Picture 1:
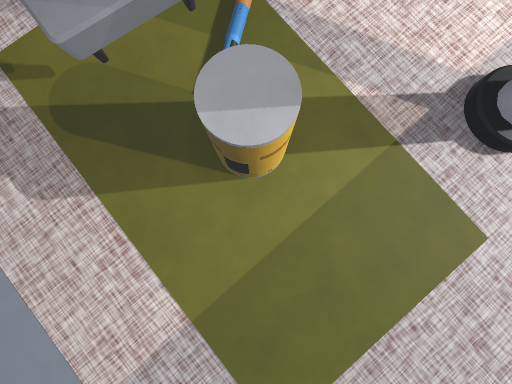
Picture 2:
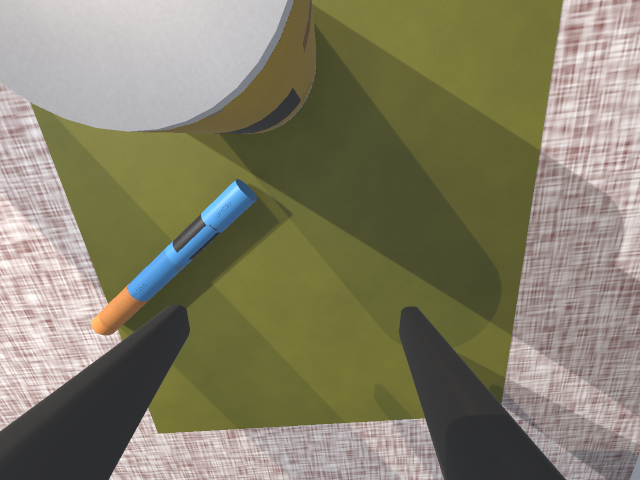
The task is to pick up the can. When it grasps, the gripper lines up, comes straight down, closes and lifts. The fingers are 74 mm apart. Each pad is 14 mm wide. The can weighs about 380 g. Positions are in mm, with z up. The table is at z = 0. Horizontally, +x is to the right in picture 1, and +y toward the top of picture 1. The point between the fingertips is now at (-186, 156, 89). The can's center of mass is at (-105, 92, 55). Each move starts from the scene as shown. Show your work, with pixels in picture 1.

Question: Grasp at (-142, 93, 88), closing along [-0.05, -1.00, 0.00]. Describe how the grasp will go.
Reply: Open fingertips: (196, 153) and (204, 61)
Their height above the table: 88 mm
Way in: clear.
The fingers overlap it by 22 mm from their tips.
They meet a corner or a slope.
That's too steep for friction to hold.
Answer: It slips out as the fingers close.

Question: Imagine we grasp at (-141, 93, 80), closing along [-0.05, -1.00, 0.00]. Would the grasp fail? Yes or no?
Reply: Open fingertips: (199, 156) and (207, 67)
Their height above the table: 80 mm
Way in: clear.
The fingers overlap it by 30 mm from their tips.
They meet a corner or a slope.
That's too steep for friction to hold.
Answer: Yes

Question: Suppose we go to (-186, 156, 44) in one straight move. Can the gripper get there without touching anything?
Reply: Path of the gripper's tip: (146, 30) to (165, 64)
Height above the table: 89 mm to 44 mm
Nothing is in the way.
Answer: Yes.
